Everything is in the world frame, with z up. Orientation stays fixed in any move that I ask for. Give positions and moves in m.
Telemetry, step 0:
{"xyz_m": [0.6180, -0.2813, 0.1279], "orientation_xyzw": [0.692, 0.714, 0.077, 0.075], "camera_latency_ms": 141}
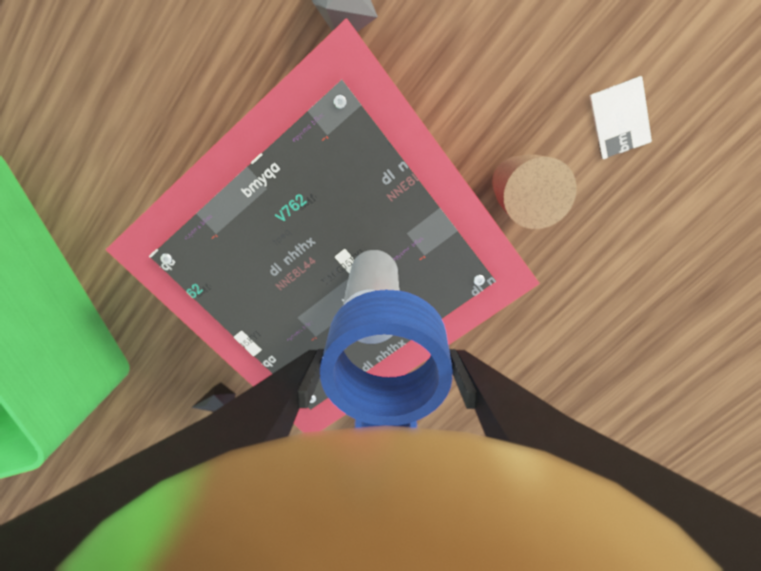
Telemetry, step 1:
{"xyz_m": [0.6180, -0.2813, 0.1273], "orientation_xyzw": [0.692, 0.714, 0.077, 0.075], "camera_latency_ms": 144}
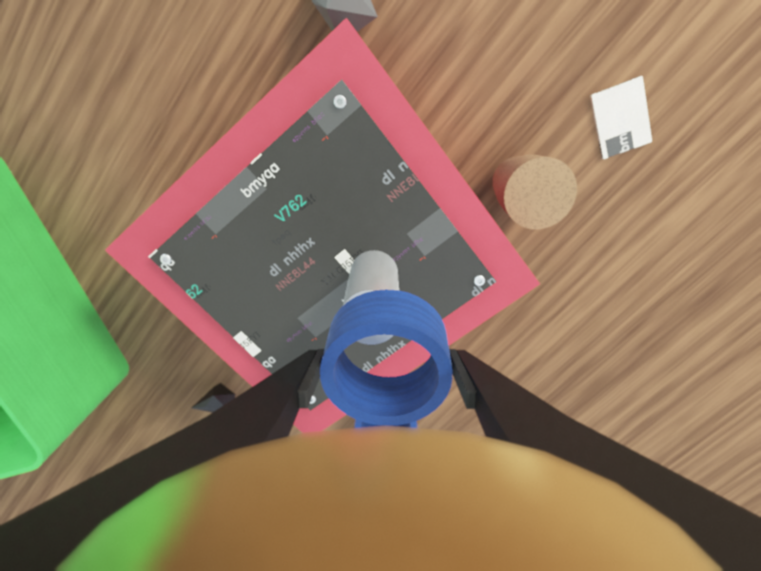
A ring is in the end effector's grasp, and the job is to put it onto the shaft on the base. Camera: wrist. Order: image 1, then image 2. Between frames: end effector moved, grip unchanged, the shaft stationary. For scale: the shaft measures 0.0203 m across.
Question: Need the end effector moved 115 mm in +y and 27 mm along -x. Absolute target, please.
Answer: [0.5910, -0.1663, 0.1273]
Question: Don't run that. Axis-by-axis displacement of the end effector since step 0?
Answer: [0.0000, 0.0000, -0.0006]
